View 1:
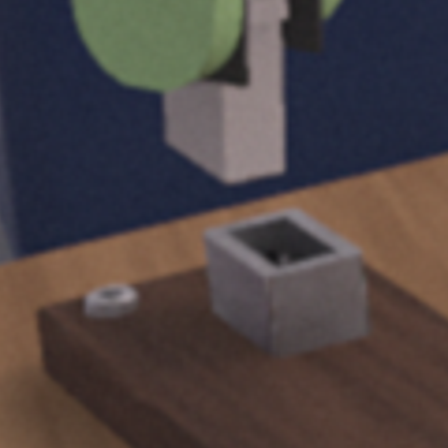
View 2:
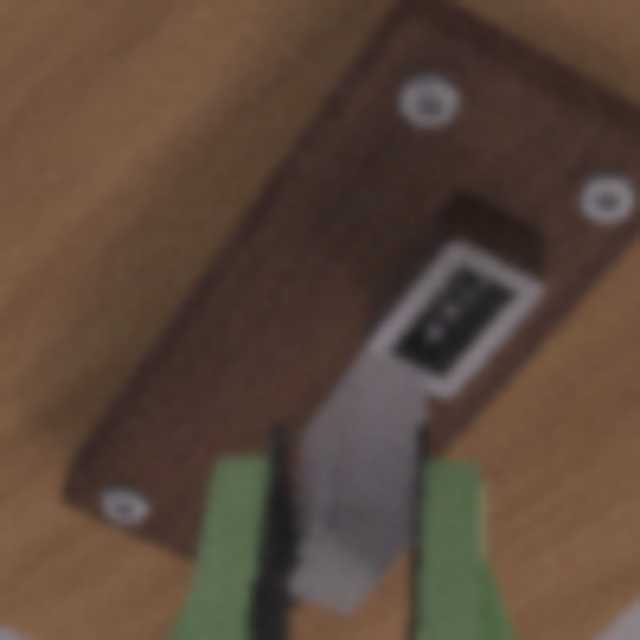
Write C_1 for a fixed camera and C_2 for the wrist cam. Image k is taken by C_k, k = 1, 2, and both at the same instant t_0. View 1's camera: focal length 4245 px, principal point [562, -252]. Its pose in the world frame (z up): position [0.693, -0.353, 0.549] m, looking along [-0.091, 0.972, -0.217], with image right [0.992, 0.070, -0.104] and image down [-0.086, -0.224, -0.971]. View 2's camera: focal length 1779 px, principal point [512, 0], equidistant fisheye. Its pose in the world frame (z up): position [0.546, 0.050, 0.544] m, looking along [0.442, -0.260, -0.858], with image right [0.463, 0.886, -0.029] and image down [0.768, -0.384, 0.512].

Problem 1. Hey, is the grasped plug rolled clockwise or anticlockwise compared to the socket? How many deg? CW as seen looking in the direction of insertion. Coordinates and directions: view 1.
Anticlockwise, 4°
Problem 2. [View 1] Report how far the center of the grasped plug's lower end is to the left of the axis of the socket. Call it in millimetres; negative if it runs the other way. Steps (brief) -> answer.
Leading end at [224, 159], socket at [281, 241]
Gap along the axis ≈ 9.8 mm
Pushed straight in, it lands at [238, 267]
Its miss has a component of 45.6 px to the left
Scale that way ≈ 11.58 px/mm
Offset = 45.6 / 11.58 = 3.9 mm
=> 3.9
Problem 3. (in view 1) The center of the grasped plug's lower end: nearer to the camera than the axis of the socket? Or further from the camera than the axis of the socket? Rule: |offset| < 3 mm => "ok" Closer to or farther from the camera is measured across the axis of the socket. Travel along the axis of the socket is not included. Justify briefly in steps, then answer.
View 1: leading end at [224, 159], socket at [281, 241]
View 2: leading end at [364, 401], socket at [451, 323]
Let g be the gap along the axis, d the offset away from view 1's camera, and s the offset to the right in view 1
s ≈ -3.9 mm
In view 1 it looks 7.6 mm out along the axis: 0.95 g + 0.32 d = 7.6
In view 2 it looks -6.5 mm across the axis (right is positive): 0.73 d + 0.68 s = -6.5
Solving: g = 9.8 mm, d = -5.3 mm
=> Nearer
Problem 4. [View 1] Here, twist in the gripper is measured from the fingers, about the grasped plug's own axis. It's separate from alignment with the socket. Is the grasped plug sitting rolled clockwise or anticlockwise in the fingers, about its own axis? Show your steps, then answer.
Across its leading end, its midline runs from [195, 164] to [253, 153]
Square in the fingers, that would run from [205, 168] to [243, 149]
So it's rolled about 29° clockwise
=> Clockwise
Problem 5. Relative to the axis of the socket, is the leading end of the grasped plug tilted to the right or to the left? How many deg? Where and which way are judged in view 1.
Left, 5°
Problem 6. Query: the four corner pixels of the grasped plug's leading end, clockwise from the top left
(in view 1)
[166, 144], [223, 133], [284, 173], [225, 185]
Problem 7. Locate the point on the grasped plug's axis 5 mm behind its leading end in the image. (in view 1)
[223, 103]
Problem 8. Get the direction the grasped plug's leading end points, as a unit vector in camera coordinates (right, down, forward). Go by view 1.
[0.01, 0.97, 0.25]
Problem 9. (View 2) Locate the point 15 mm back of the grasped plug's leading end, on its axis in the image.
[351, 549]
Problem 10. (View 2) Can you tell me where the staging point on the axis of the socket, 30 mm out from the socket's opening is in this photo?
[428, 592]
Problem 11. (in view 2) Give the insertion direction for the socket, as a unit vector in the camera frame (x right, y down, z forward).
[0.03, -0.51, 0.86]
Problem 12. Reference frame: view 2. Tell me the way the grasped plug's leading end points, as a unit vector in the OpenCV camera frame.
[0.00, -0.59, 0.81]
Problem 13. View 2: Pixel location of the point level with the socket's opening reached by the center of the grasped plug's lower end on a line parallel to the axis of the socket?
[374, 322]
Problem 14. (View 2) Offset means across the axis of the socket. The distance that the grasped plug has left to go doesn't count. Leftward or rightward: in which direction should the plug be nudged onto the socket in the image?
Rightward
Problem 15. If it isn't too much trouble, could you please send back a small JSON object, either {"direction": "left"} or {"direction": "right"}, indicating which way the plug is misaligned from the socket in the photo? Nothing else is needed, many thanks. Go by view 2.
{"direction": "left"}
